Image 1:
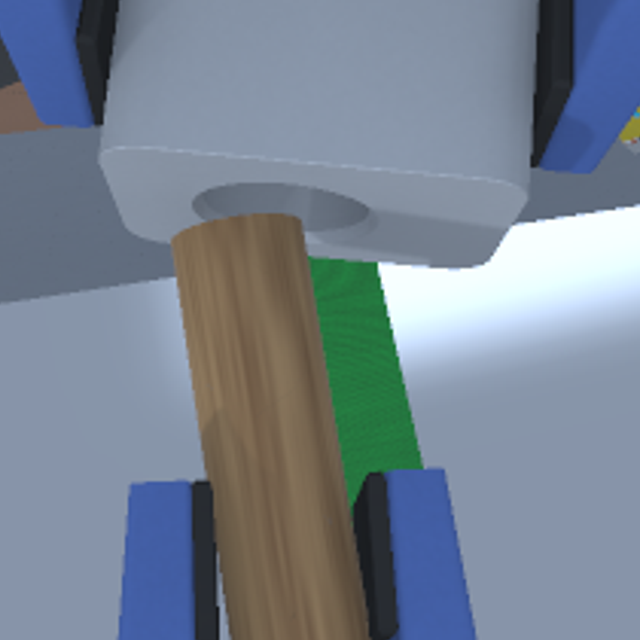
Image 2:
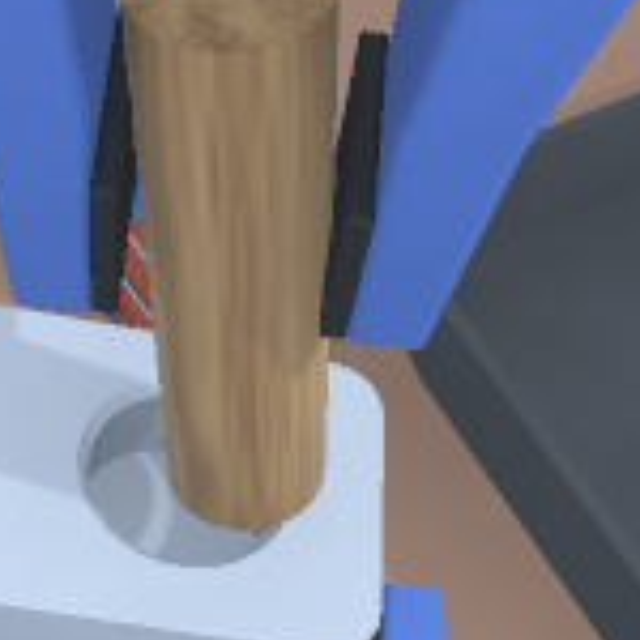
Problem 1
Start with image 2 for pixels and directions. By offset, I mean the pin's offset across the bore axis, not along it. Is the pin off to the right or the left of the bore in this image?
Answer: The right
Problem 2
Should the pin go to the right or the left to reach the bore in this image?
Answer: The left
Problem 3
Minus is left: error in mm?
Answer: 5 mm
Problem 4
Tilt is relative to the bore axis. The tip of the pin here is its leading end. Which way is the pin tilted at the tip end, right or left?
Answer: Right
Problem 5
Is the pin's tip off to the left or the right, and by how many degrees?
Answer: The right, 15°
